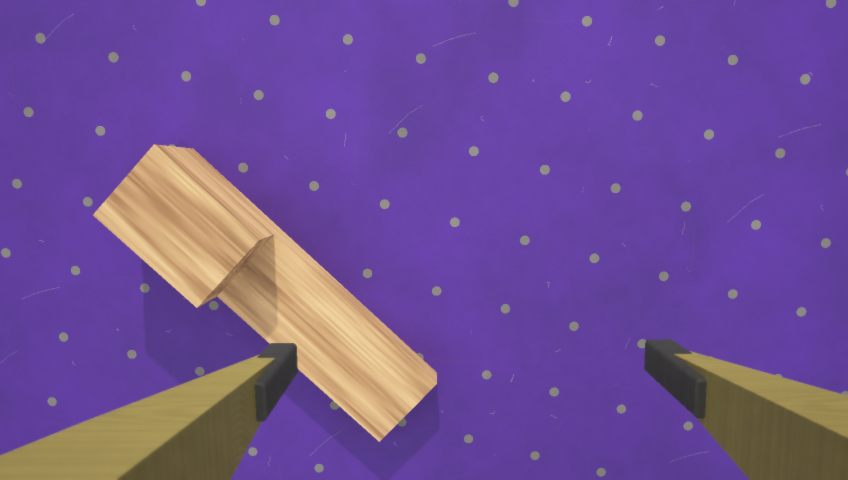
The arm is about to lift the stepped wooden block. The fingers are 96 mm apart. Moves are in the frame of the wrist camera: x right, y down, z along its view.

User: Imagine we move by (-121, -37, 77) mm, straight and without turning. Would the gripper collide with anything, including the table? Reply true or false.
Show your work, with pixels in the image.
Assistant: Path of the gripper's tip: (470, 356) to (167, 229)
Height above the table: 128 mm to 48 mm
Nothing is in the way.
Answer: false

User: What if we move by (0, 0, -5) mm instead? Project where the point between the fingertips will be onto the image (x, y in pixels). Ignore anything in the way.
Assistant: (471, 360)

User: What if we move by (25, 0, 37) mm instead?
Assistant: (532, 333)

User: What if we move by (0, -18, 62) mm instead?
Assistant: (456, 276)

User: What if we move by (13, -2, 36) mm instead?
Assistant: (499, 327)
